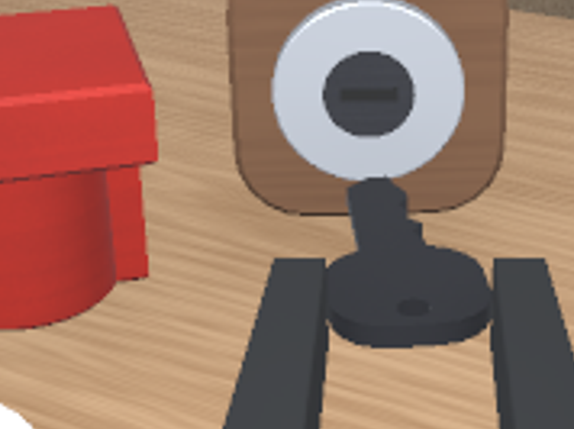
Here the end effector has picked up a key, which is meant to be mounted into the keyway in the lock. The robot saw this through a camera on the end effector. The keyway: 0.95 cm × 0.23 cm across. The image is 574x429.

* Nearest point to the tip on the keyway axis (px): (376,187)
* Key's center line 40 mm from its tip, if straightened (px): (389,333)
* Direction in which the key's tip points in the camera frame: [-0.13, -0.39, 0.91]
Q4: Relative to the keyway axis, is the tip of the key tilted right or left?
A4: Left
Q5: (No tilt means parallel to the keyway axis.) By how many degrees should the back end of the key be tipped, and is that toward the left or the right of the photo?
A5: 4°, toward the left.
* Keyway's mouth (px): (369,95)
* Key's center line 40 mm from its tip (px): (416,330)
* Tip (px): (376,183)
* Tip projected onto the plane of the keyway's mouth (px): (369,91)
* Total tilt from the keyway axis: 4 deg
